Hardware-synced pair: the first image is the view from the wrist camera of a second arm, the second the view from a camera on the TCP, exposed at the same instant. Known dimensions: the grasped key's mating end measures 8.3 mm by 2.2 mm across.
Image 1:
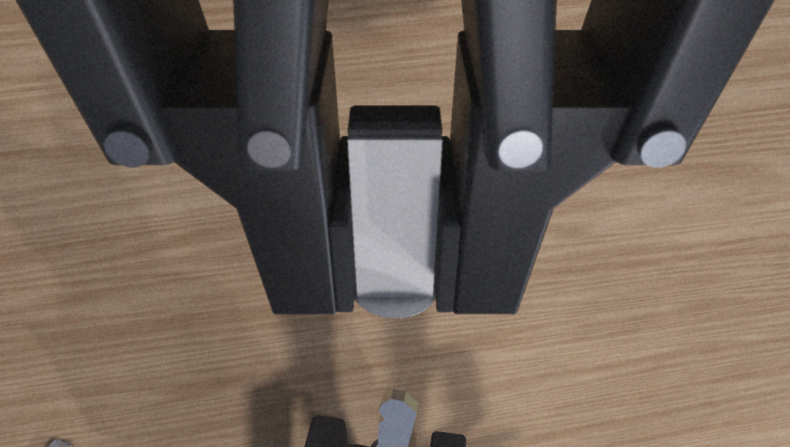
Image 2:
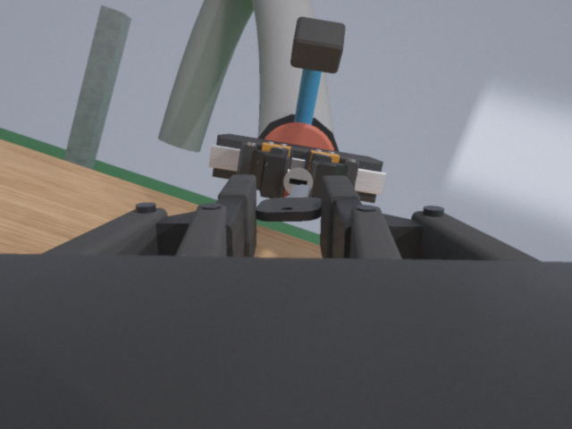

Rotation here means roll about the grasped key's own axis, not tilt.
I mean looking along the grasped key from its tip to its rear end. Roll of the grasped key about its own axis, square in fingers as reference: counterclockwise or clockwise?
Clockwise

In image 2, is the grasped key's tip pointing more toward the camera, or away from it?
Away

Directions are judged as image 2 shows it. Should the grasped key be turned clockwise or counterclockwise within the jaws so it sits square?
Clockwise
